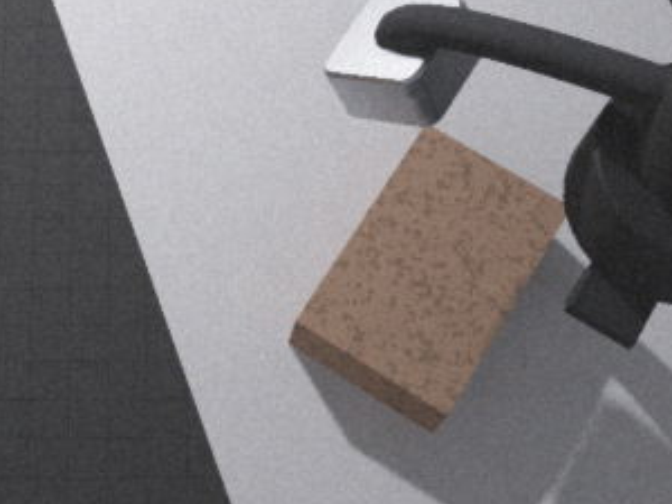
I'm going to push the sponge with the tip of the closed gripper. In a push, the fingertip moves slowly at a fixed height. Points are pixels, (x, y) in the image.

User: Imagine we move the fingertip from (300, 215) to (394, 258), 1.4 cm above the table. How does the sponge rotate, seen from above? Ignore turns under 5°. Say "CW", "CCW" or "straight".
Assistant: straight
